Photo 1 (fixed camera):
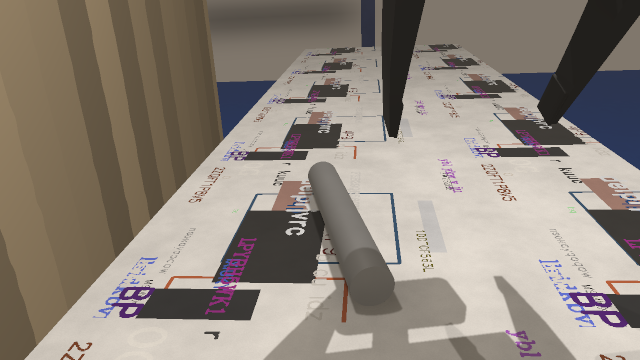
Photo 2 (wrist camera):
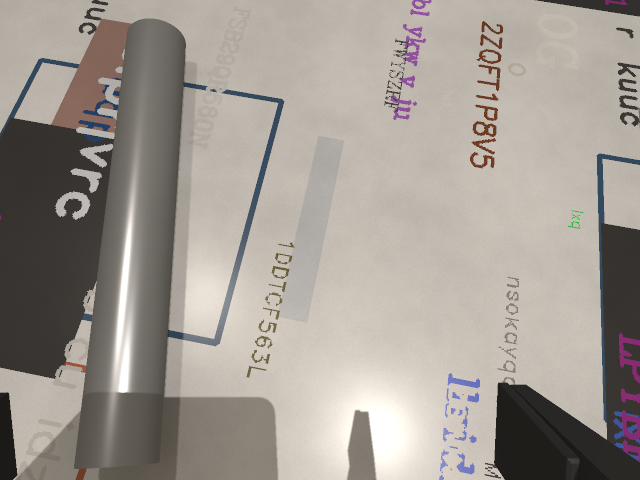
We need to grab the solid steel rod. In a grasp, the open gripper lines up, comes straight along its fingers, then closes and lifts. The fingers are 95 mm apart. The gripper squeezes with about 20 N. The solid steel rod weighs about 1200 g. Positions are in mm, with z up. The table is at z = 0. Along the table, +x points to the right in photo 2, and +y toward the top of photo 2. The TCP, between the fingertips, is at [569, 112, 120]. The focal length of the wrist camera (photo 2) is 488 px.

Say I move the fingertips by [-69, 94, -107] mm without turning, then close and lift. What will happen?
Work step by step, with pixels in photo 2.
Open fingertips: [40, 218] and [244, 216]
Their height above the table: 13 mm
Way in: clear.
The fingers overlap it by 25 mm from their tips.
Width at the pads: 30 mm
Once gripped, the pads press on it head-on.
Weight: about 1200 g
Center of mass: [140, 216]
The pads can hold that.
Answer: It's held firmly, and lifts cleanly.

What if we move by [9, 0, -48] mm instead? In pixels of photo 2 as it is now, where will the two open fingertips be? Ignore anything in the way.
[139, 434] and [466, 427]

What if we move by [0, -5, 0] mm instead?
[8, 463] and [498, 451]

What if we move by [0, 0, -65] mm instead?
[128, 434] and [423, 428]

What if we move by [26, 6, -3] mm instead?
[157, 404] and [609, 395]
